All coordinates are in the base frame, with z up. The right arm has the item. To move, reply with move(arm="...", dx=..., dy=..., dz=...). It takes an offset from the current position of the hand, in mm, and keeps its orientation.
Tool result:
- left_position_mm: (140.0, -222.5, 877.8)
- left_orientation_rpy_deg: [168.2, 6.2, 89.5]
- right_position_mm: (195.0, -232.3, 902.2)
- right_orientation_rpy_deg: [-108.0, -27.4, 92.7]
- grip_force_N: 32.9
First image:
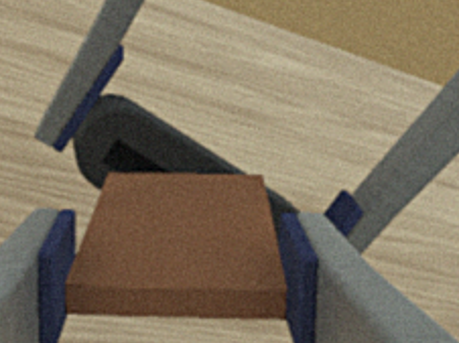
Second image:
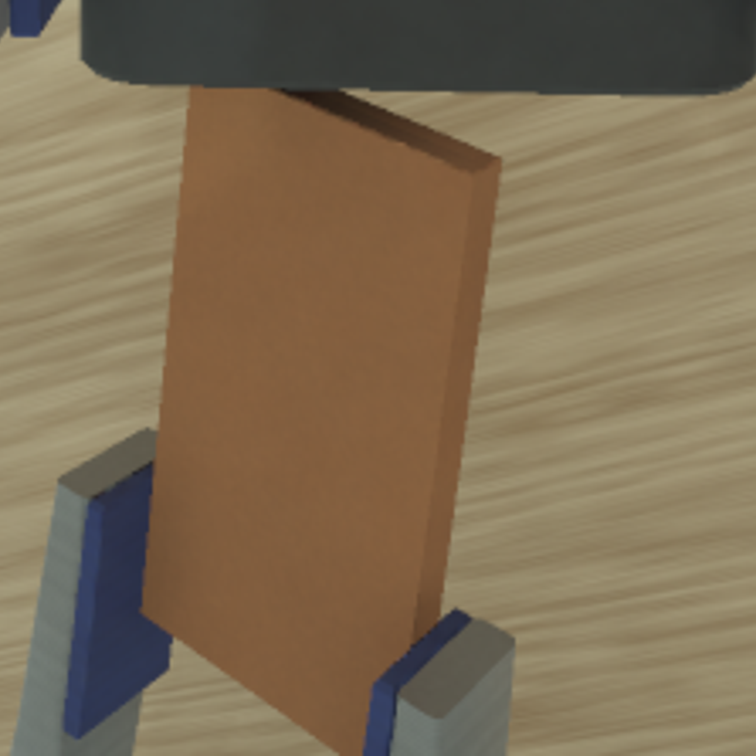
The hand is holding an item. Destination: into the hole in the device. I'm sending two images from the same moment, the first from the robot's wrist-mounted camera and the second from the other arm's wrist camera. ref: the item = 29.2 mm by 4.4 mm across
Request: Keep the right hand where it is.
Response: move(arm="right", dx=0.0, dy=0.0, dz=0.0)
